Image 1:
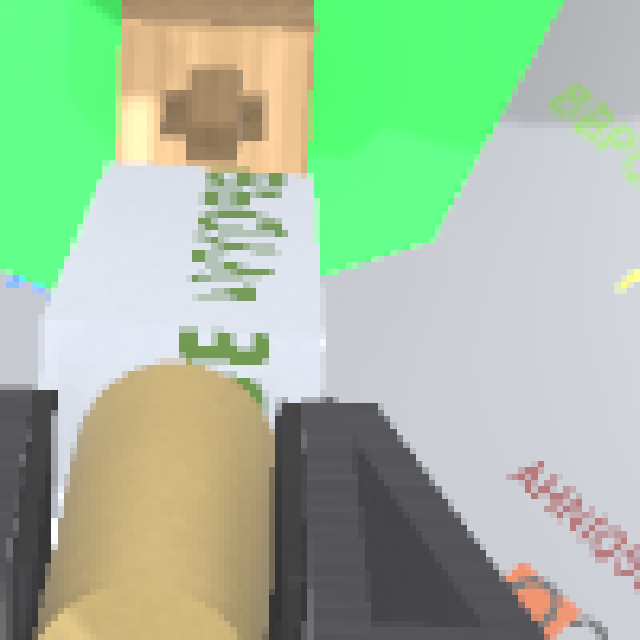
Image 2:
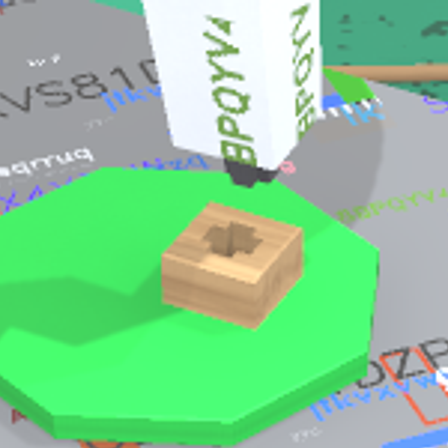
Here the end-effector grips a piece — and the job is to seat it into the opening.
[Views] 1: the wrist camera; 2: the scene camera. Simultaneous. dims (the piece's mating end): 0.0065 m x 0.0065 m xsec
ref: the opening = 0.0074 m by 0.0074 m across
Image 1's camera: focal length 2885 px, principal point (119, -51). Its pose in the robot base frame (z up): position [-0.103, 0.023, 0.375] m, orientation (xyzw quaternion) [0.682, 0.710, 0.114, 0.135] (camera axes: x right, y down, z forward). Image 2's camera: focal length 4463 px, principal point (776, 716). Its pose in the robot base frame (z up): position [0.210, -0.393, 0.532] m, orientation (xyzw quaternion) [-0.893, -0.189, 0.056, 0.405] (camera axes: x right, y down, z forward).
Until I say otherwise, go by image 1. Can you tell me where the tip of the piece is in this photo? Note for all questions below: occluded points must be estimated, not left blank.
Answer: (211, 231)
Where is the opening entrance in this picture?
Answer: (213, 115)
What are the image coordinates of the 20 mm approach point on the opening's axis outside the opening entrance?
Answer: (211, 240)
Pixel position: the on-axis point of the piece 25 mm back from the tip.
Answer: (187, 395)
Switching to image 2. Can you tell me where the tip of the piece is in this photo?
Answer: (253, 173)
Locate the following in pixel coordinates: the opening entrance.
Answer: (231, 239)
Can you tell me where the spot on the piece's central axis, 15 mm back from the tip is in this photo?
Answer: (241, 76)
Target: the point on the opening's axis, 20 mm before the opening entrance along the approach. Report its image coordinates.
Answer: (227, 111)
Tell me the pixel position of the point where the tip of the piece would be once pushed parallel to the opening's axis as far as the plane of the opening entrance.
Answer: (255, 246)
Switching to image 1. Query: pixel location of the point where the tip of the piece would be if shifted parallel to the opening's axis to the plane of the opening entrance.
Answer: (212, 159)
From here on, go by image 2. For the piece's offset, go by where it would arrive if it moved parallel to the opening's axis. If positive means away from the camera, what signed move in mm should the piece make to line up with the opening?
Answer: +1.6 mm
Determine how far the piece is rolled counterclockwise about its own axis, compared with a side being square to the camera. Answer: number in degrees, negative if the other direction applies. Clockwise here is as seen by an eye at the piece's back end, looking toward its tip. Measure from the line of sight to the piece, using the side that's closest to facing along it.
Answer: -31.5
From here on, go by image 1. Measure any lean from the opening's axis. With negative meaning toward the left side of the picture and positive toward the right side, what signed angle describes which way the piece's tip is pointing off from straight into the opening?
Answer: +2.9°
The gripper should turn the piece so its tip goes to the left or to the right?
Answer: So the tip goes to the left.
